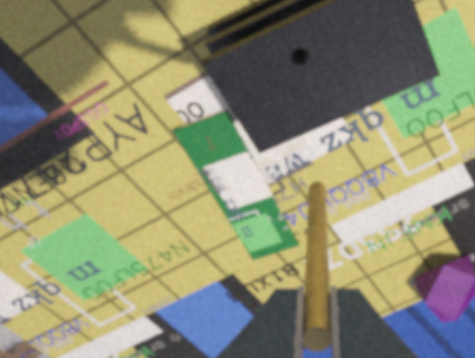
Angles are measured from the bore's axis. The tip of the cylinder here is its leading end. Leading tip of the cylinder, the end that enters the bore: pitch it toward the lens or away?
Toward the lens

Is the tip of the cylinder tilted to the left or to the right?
The tip is tilted to the right.

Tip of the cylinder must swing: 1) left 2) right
1

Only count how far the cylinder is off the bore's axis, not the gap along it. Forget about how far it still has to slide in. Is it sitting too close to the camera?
Yes

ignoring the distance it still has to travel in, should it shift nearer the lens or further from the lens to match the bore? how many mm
further from the lens, 3.3 mm
